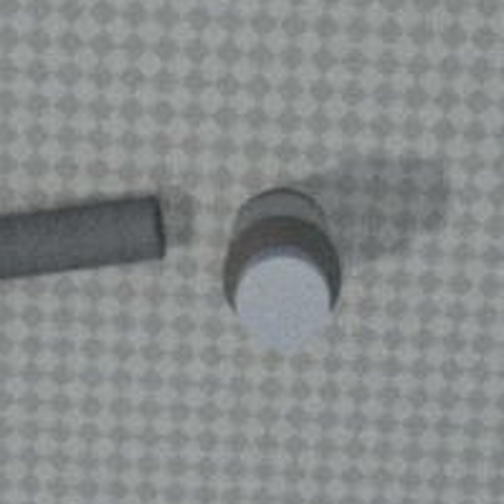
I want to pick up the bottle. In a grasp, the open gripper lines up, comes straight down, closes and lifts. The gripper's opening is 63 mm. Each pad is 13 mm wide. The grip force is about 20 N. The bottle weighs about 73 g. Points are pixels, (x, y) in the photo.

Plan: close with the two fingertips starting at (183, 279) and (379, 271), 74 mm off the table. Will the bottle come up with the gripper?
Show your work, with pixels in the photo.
Way in: clear.
The fingers overlap it by 24 mm from their tips.
Width at the pads: 33 mm
Once gripped, the pads press on it about 25° from head-on.
Weight: about 73 g
Center of mass: (281, 261), 2 mm horizontally from the middle of where it's gripped
The pads can hold that.
Answer: Yes.
